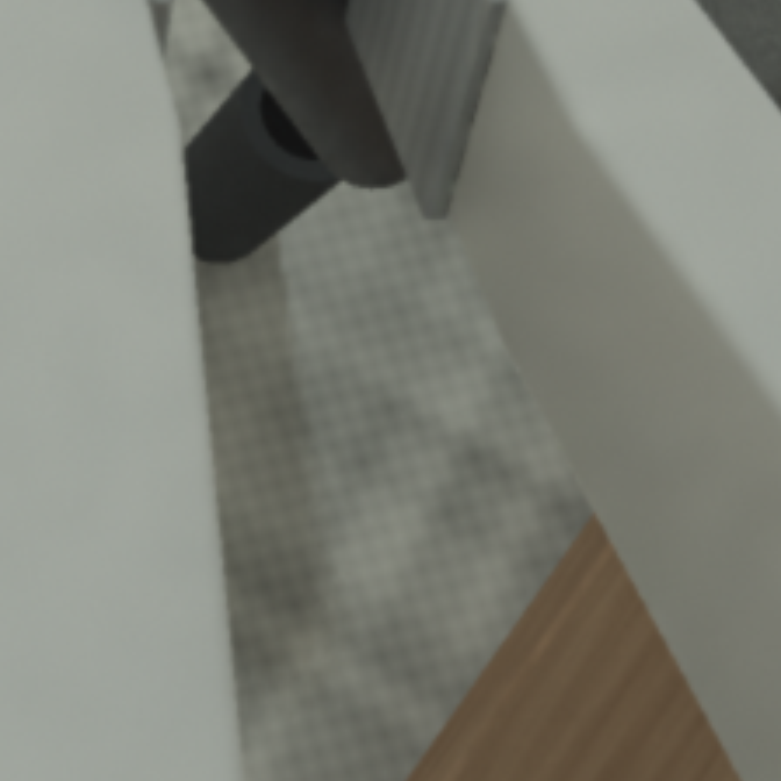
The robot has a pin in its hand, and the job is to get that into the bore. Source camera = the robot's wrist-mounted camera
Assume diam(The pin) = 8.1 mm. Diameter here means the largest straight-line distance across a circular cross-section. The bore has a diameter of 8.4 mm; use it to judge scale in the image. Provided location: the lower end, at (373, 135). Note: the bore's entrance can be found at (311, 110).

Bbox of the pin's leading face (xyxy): [324, 88, 424, 182]
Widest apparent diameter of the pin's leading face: 100 px
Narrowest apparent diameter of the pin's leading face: 94 px
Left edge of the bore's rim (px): (260, 110)
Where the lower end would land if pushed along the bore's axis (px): (310, 187)
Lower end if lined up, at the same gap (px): (373, 50)
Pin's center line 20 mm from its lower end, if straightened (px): (469, 56)
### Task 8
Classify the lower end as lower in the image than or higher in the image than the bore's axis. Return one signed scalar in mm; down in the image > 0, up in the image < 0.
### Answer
6.4
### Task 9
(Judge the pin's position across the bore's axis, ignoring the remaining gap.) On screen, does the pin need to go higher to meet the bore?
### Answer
Yes
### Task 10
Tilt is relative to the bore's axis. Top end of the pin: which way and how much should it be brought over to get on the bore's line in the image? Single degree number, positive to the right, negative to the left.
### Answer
24°
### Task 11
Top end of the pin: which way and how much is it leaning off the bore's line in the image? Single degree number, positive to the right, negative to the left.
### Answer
-24°
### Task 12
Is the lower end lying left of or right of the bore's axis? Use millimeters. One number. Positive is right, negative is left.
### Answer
-0.7
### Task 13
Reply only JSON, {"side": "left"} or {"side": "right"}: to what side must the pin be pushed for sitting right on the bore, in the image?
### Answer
{"side": "right"}
